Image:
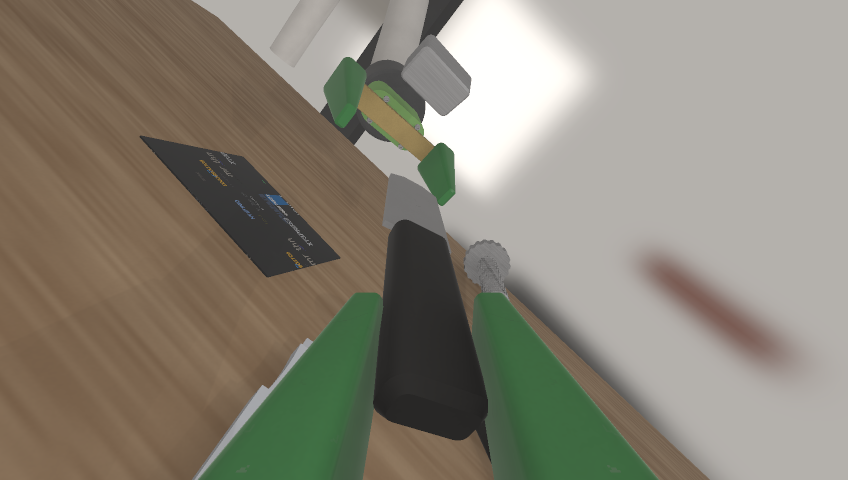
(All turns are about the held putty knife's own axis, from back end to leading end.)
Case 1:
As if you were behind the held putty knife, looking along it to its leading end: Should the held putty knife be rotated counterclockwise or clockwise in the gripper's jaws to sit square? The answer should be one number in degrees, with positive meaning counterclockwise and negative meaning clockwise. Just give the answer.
30.3
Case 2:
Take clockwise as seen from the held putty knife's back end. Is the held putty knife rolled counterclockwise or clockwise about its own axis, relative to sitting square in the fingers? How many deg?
clockwise, 30.3°
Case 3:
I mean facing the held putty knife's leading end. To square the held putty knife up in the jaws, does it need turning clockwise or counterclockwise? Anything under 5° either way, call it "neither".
clockwise
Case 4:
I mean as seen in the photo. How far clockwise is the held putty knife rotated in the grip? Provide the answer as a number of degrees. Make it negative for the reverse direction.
30.3
